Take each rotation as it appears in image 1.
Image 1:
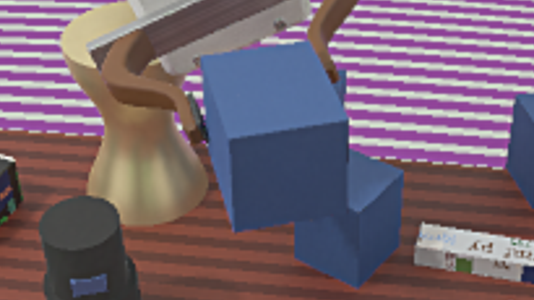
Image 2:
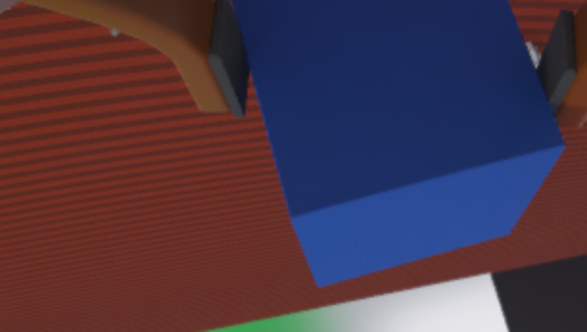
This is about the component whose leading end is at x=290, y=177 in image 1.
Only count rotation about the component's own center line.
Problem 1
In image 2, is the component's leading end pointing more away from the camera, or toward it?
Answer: Away
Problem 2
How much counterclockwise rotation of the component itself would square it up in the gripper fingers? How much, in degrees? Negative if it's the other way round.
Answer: +19
